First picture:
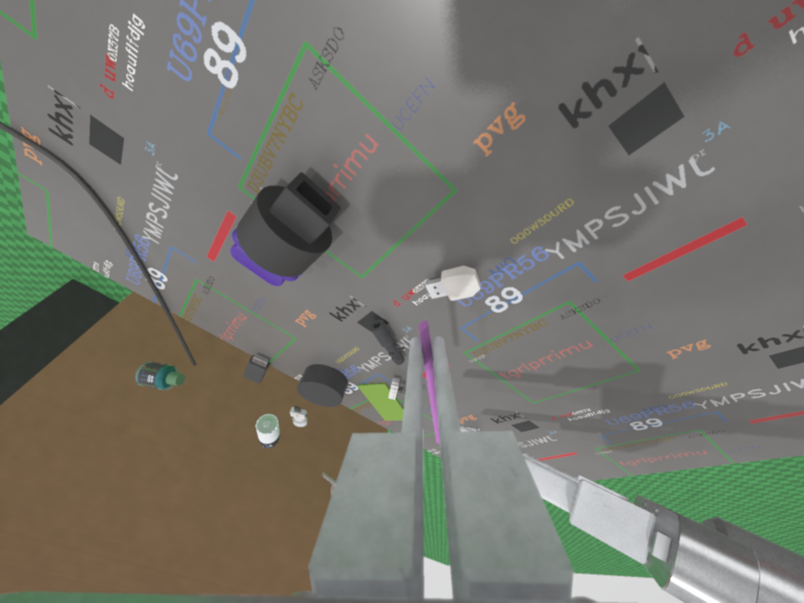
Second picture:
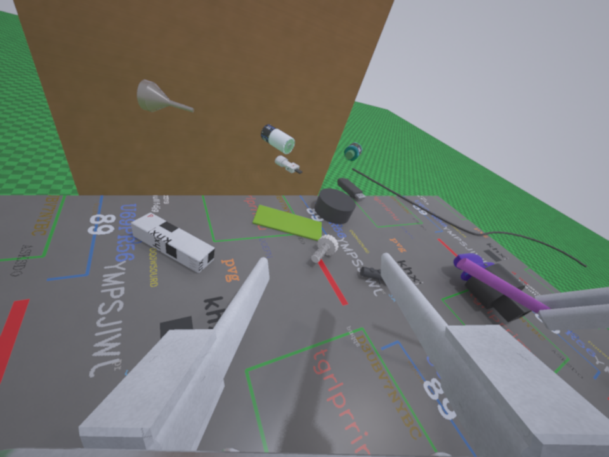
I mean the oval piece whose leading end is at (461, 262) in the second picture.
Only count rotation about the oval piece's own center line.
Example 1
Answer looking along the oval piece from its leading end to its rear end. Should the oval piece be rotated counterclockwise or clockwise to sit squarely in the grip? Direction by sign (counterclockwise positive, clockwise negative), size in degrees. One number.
-20
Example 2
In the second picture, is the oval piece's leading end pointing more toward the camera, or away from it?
toward
